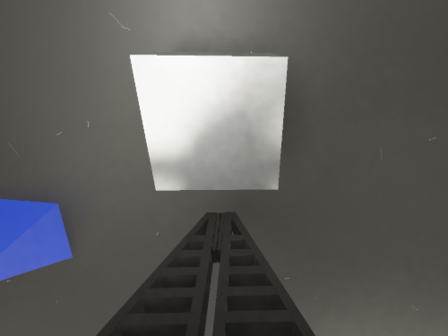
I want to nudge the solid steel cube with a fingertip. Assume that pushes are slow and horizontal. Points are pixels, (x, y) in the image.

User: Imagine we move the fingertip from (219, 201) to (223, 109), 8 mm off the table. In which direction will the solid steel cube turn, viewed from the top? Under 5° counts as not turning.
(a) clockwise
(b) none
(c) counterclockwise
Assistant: b
